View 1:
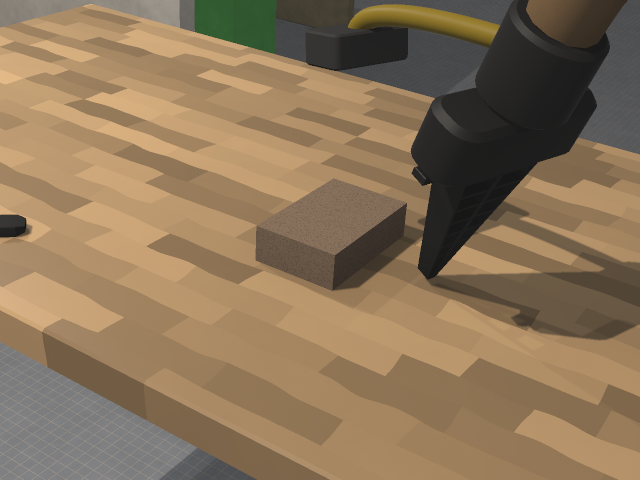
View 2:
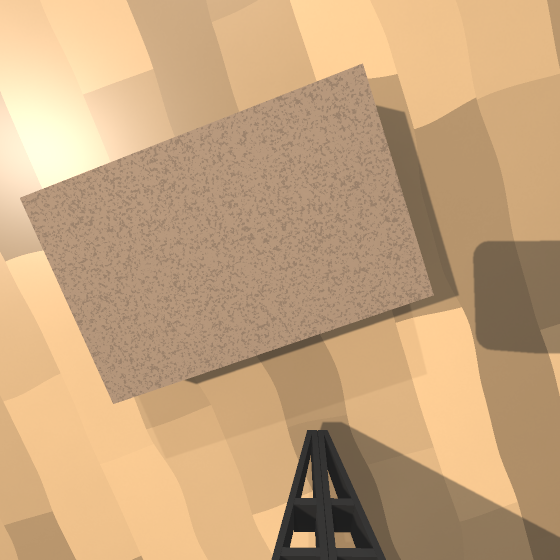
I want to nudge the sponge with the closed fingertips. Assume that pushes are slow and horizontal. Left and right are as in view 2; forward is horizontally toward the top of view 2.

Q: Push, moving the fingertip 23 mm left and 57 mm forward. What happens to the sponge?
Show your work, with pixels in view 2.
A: The push goes from (316, 440) to (250, 281).
In view 2, it goes mostly up.
The center of mass is at (235, 243).
The push's line passes through the center of mass.
Pushing up, through the center of mass, slides it with almost no turn.
Answer: It slides along with almost no turn.

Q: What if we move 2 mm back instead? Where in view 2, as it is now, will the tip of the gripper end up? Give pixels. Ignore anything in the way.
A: (316, 446)
